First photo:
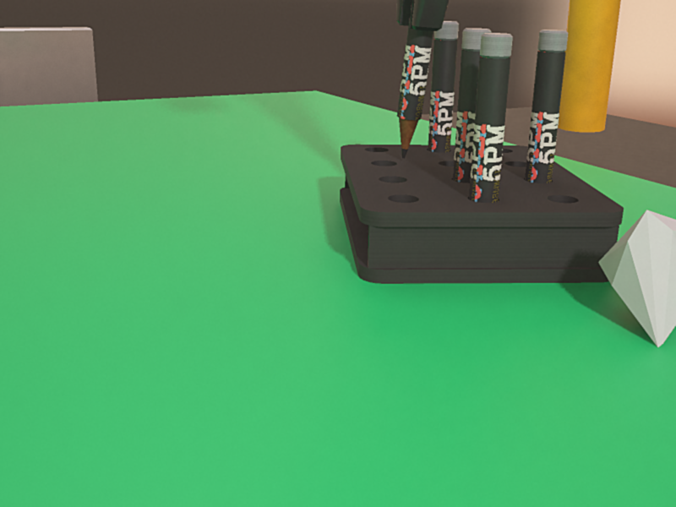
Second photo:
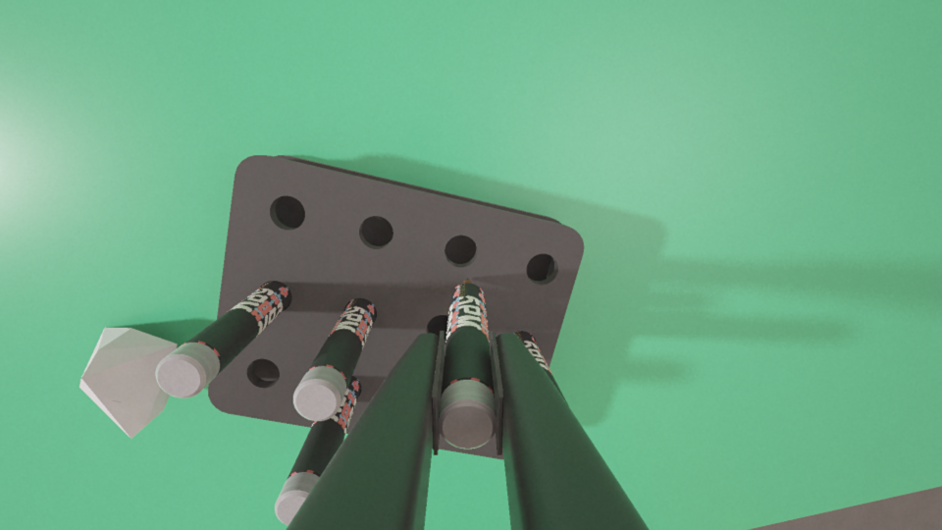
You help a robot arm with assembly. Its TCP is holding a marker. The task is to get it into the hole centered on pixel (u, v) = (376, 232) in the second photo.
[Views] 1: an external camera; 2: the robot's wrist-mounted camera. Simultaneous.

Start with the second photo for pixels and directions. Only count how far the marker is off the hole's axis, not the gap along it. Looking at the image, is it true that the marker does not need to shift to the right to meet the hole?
Yes
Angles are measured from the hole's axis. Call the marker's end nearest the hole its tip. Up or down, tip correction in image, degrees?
Down 3.9°
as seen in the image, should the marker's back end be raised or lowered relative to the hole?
it should be raised.
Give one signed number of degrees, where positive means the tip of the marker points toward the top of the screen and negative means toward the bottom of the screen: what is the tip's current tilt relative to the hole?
3.9
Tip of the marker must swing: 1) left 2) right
1
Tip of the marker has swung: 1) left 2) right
2
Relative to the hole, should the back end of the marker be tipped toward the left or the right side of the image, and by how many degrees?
Toward the right side, 3.7 degrees
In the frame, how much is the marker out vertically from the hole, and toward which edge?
20 mm, toward the bottom edge
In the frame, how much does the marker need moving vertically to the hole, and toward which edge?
20 mm, toward the top edge
